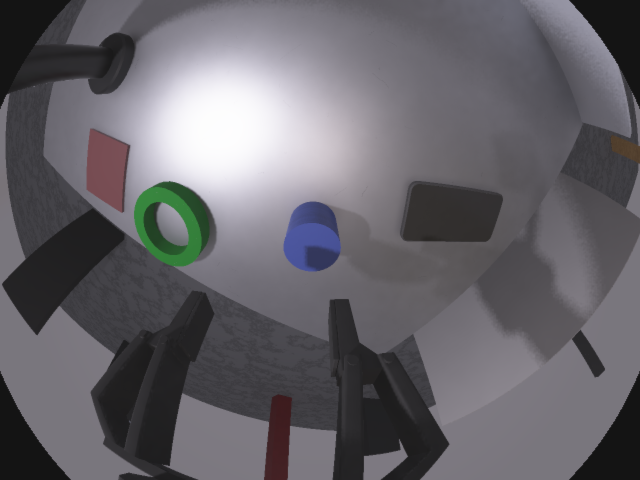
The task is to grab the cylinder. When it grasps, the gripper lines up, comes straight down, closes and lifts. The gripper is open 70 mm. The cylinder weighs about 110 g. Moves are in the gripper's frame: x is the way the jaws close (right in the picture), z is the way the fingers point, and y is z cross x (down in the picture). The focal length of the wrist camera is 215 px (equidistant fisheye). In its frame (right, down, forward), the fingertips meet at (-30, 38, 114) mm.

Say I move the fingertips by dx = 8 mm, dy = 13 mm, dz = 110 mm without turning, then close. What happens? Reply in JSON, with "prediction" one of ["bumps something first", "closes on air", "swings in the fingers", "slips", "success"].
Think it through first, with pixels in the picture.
Open fingertips: (262, 234) and (331, 235)
Their height above the table: 35 mm
Way in: a finger hits the cylinder at (335, 237).
Answer: {"prediction": "bumps something first"}
